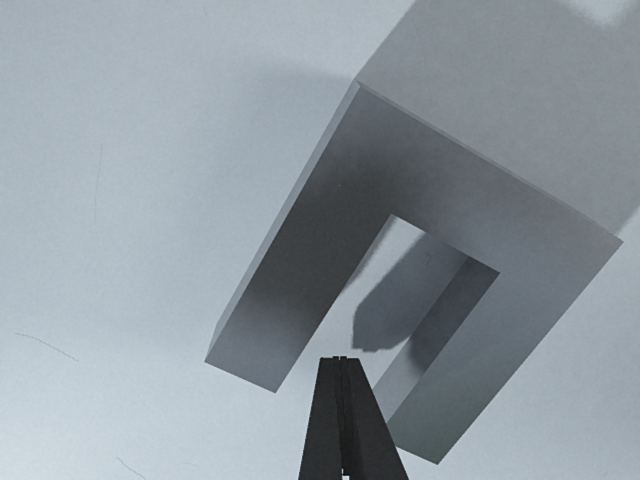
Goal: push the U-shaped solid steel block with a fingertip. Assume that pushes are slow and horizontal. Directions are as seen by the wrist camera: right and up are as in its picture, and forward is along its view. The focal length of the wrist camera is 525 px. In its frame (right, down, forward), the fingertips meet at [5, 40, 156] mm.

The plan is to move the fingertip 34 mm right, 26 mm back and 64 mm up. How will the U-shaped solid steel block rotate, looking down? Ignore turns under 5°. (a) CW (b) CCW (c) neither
c
